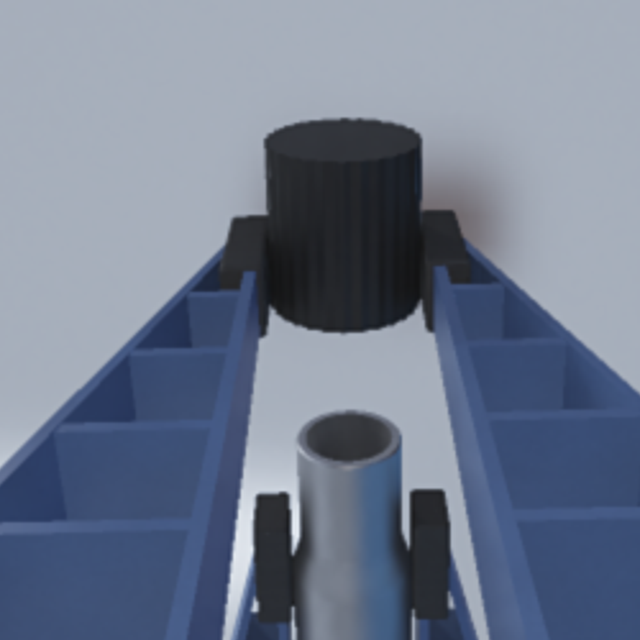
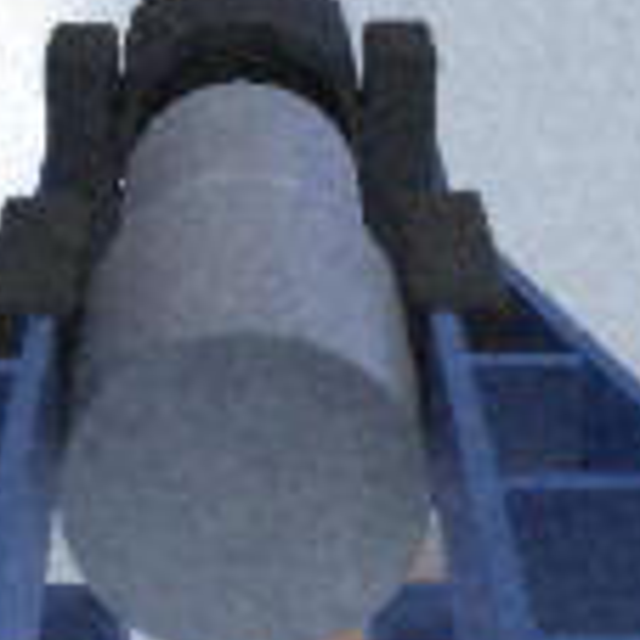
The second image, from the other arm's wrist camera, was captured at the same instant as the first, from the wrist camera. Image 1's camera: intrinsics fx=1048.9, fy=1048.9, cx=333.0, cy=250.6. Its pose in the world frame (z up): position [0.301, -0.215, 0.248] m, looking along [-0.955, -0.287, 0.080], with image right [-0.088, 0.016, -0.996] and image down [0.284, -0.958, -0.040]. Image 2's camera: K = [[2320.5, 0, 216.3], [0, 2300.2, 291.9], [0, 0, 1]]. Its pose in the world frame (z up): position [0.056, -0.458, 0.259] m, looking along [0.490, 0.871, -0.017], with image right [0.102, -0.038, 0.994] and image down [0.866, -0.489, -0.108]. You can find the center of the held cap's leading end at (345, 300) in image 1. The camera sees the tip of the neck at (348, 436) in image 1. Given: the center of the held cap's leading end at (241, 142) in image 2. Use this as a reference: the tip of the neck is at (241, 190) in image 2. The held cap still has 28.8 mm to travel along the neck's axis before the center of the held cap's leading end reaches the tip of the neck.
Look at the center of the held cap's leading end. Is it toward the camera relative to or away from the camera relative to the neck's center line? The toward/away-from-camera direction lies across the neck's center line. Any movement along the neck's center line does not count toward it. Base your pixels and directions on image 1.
Toward
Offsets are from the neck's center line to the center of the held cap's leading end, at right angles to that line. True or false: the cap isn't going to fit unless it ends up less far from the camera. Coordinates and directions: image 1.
False
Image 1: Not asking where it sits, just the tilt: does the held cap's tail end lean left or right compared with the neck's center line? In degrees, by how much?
Right, 1°
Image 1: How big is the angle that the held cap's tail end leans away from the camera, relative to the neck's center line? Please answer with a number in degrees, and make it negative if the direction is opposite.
1
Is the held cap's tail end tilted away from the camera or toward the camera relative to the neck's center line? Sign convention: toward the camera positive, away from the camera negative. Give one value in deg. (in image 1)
-1
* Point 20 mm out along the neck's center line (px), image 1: (346, 332)
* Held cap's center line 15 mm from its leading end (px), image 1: (344, 209)
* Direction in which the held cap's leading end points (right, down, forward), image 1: [0.01, 0.93, 0.38]
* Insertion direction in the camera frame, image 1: [0.03, 0.92, 0.39]
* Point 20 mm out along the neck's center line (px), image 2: (240, 108)
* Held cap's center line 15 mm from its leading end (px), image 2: (239, 89)
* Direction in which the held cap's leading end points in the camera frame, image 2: [0.01, 0.41, -0.91]
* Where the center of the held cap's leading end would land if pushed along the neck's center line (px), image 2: (243, 263)
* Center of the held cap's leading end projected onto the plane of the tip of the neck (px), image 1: (348, 457)
